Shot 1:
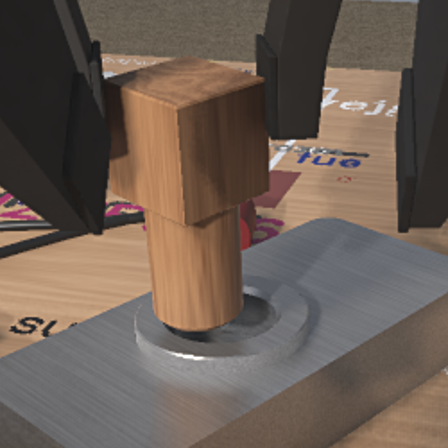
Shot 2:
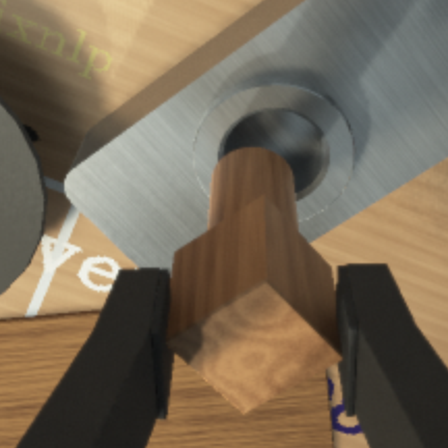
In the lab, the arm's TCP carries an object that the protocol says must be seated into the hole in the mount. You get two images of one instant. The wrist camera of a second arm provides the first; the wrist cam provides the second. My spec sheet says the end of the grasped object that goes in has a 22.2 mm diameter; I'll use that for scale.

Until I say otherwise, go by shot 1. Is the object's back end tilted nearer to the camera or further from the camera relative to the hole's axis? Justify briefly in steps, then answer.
Tip at (199, 312)
50 mm back along its center line: (186, 119)
If it were straight, that would be at (184, 116)
The difference has a component of 3.0 px nearer to the camera
At about 1.36 px/mm, that's 3.0 / 1.36 = 2.2 mm
Its back end leans asin(2.2 / 50) = 3° that way, so its tip points further from the camera
So: nearer

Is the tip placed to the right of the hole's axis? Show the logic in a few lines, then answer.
Tip at (199, 312), hole at (222, 312)
Gap along the axis ≈ 3.1 mm
Pushed straight in, it lands at (199, 322)
Its miss has a component of 22.8 px to the left
Scale that way ≈ 3.96 px/mm
Offset = 22.8 / 3.96 = 5.8 mm
So: no

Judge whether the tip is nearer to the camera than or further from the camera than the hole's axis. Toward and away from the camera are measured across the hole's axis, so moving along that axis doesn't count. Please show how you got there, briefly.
Shot 1: tip at (199, 312), hole at (222, 312)
Shot 2: tip at (252, 177), hole at (273, 158)
Let g be the gap along the axis, d the offset away from shot 1's camera, and s the offset to the right in shot 1
s ≈ -5.8 mm
In shot 1 it looks 0.4 mm out along the axis: 0.87 g + 0.48 d + 0.01 s = 0.4
In shot 2 it looks 5.0 mm out along the axis: 0.5 g - 0.86 d + 0.09 s = 5.0
Solving: g = 3.1 mm, d = -4.6 mm
So: nearer

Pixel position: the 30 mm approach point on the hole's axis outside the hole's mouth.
(215, 203)

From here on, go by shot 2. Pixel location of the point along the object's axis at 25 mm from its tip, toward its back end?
(253, 237)

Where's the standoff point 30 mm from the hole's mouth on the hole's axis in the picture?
(277, 223)

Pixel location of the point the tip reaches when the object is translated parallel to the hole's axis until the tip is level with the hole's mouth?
(252, 172)

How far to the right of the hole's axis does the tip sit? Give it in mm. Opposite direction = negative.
-6.1

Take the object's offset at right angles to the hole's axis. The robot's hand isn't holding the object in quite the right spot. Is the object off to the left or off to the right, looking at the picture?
It's off to the left.
